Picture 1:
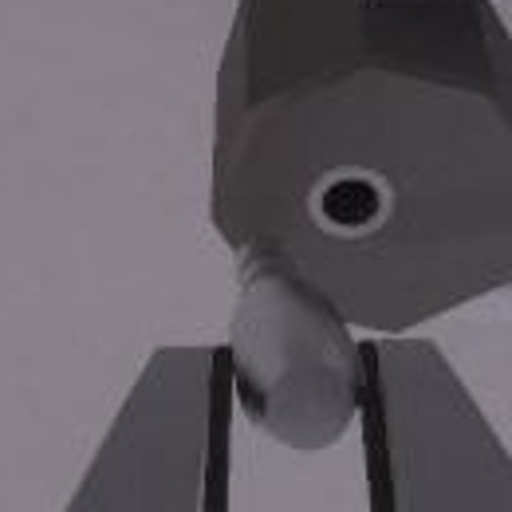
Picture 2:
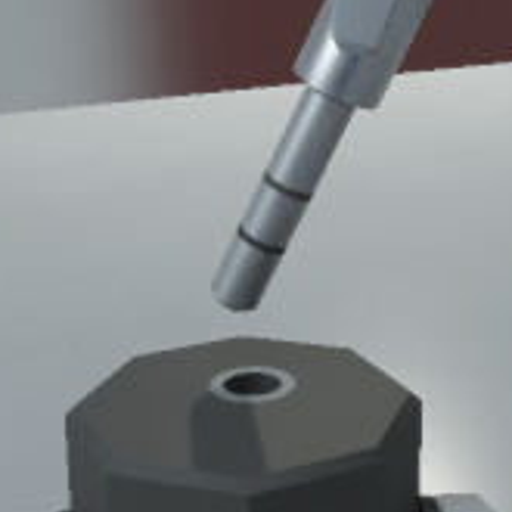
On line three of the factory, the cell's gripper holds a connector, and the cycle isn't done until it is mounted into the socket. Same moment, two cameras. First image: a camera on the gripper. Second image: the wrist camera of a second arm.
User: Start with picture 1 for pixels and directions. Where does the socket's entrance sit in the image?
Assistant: (350, 202)

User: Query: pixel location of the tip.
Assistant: (260, 262)

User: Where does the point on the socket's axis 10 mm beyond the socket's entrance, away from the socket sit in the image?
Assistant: (355, 257)

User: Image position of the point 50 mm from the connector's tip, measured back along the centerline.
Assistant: (308, 402)

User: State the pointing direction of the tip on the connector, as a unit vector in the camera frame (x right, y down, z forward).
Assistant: [-0.13, 0.02, 0.99]

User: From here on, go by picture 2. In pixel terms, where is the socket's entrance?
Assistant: (252, 384)

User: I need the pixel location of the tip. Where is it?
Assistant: (231, 301)

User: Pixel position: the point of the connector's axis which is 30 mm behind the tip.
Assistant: (336, 86)

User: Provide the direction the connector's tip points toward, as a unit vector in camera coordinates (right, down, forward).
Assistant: [-0.42, 0.86, 0.29]

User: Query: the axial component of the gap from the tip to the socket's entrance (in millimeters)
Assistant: 6.2 mm

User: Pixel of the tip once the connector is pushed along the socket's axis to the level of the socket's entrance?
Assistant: (232, 349)

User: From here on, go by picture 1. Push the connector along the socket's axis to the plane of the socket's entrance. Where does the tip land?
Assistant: (260, 228)

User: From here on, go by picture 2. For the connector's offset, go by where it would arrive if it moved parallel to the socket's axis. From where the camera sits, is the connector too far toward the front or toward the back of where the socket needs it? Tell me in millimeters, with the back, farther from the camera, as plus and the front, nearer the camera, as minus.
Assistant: +10.6 mm

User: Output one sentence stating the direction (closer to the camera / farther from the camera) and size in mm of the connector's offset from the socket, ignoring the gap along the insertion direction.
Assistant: The connector is 10.6 mm farther from the camera.

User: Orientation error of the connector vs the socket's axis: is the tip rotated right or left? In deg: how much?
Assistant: Left, 25°

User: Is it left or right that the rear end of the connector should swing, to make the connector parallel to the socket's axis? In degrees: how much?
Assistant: Left, 25°

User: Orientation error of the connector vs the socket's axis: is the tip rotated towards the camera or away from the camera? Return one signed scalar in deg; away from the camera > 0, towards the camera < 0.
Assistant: 8

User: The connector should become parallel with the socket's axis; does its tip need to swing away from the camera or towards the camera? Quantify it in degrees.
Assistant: Towards, 8°

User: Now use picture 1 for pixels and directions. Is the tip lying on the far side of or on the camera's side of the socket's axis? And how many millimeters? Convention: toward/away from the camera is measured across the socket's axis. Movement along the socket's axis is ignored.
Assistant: Far side, 3.0 mm
